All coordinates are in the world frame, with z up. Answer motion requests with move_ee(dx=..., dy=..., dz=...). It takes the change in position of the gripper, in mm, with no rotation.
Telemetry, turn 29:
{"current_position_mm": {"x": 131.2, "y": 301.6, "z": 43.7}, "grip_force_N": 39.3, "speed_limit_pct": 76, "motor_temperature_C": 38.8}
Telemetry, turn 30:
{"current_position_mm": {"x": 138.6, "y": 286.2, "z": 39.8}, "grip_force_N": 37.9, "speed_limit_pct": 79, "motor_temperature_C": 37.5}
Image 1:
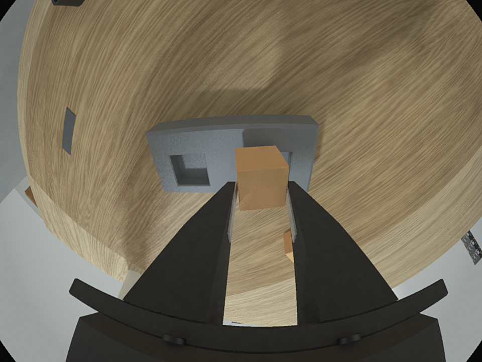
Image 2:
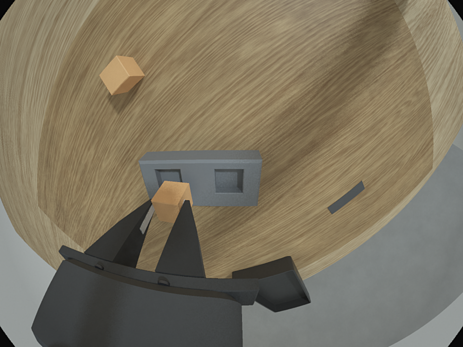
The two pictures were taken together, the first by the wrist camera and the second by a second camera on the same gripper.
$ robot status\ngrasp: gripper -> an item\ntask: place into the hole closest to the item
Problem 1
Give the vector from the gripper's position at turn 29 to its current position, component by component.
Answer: {"x": 7.4, "y": -15.4, "z": -3.9}
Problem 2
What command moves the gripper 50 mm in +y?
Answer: move_ee(dx=0.0, dy=50.0, dz=0.0)
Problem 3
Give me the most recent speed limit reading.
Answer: 79%
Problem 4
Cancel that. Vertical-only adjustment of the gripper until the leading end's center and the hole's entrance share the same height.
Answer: move_ee(dx=0.0, dy=0.0, dz=-5.1)
